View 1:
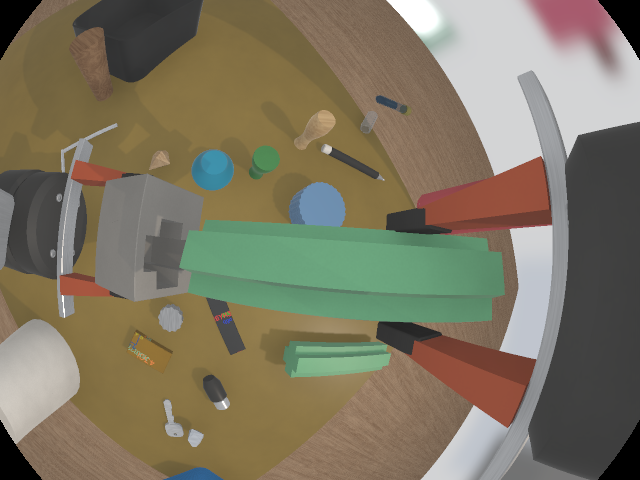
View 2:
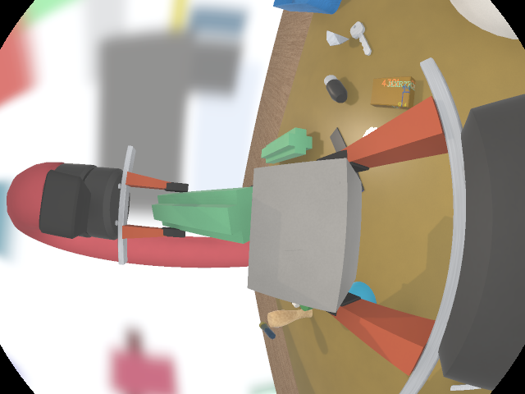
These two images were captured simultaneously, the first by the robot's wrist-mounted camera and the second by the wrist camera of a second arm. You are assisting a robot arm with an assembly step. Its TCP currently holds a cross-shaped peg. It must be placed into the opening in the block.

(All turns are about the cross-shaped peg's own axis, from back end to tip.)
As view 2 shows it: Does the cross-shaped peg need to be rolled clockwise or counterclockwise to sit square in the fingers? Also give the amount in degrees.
16° clockwise
